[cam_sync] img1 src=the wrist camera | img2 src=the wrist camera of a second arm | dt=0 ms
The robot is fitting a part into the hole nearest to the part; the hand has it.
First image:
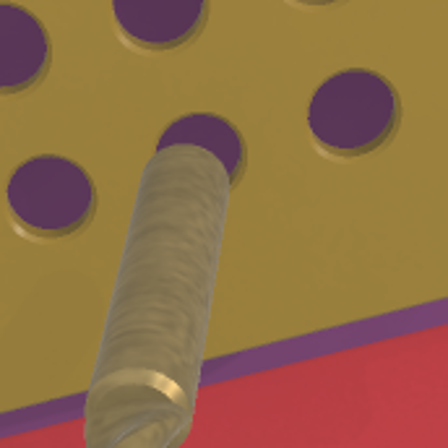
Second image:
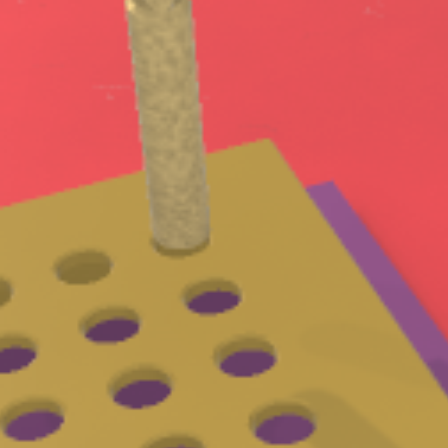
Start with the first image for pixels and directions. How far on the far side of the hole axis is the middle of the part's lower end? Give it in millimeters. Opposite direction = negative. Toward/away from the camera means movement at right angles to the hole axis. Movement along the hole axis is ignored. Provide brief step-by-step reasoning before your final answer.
The first image: leading end at [185, 182], hole at [199, 159]
The second image: leading end at [181, 233], hole at [212, 294]
Let g be the gap along the axis, d the offset away from the first image's camera, and s the offset to the right in the first image
s ≈ -1.3 mm
In the first image it looks 1.6 mm out along the axis: 0.39 g + 0.92 d + 0.01 s = 1.6
In the second image it looks 7.7 mm out along the axis: 0.8 g + 0.06 d + 0.6 s = 7.7
Solving: g = 10.8 mm, d = -2.8 mm
=> -2.8
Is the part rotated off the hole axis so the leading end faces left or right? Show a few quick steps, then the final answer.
Leading end at [185, 182]
30 mm back along its center line: [145, 382]
If it were straight, that would be at [207, 369]
The difference has a component of 64.0 px left
At about 15.08 px/mm, that's 64.0 / 15.08 = 4.2 mm
Its back end leans asin(4.2 / 30) = 8° that way, so its leading end points right
=> right
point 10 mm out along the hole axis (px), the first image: [205, 209]
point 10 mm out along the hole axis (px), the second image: [203, 228]
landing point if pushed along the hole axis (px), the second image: [192, 304]
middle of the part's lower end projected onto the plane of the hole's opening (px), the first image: [179, 128]
